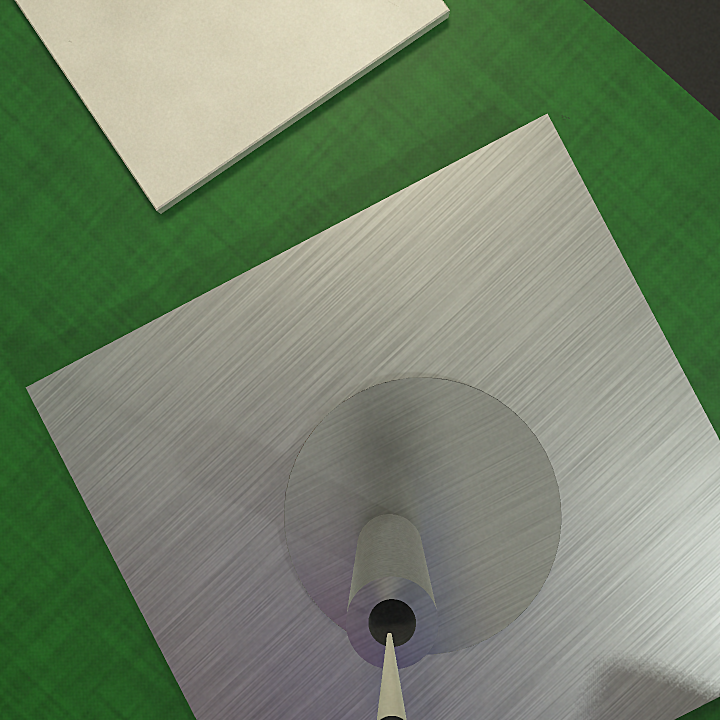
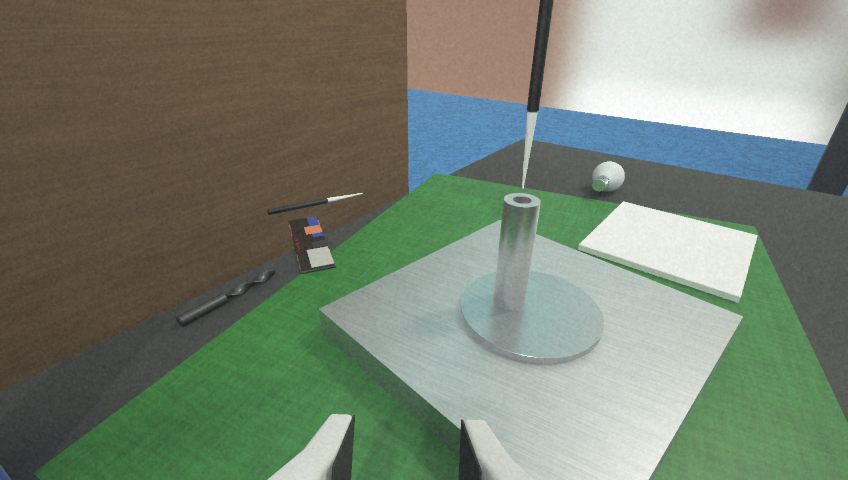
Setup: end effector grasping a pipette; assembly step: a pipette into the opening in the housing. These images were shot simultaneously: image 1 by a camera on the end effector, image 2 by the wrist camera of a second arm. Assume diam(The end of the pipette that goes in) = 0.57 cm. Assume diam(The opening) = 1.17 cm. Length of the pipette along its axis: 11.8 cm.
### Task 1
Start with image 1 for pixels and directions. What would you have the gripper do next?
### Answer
It's lined up and straight, so guide it straight in.
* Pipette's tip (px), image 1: (389, 635)
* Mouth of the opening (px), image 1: (392, 623)
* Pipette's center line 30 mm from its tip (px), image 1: (390, 691)
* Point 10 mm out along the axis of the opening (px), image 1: (392, 637)
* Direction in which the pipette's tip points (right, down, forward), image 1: [0.02, 0.00, 1.00]
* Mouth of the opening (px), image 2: (522, 199)
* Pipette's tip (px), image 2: (522, 188)
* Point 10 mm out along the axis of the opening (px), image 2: (524, 184)
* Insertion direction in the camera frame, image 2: [-0.01, 0.88, 0.48]
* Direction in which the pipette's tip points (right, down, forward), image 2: [-0.01, 0.88, 0.48]
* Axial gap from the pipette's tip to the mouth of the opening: 7.7 mm
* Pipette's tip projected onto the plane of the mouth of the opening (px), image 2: (521, 199)
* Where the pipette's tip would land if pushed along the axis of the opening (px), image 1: (389, 623)
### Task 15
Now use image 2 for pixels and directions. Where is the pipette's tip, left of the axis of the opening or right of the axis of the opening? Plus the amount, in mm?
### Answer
Left, 0.6 mm
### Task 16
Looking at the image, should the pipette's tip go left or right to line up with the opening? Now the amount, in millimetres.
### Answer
Right, 0.6 mm
